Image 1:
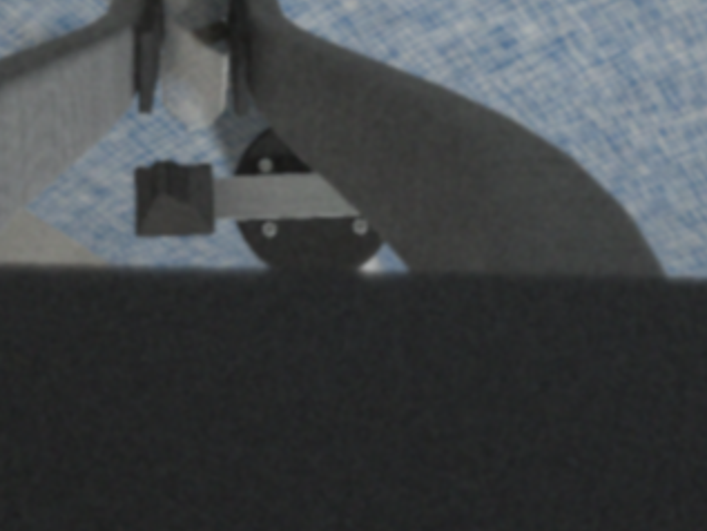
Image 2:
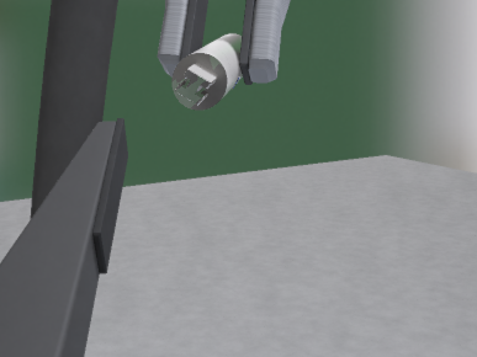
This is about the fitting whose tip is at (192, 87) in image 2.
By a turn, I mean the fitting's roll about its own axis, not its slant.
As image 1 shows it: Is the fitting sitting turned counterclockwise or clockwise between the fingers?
Counterclockwise

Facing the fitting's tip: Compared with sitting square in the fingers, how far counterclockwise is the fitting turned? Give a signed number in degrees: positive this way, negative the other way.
-28

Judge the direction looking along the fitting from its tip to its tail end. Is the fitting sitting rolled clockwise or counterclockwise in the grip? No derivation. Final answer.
Clockwise

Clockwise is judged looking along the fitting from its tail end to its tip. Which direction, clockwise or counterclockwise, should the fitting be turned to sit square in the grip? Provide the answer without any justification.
Clockwise
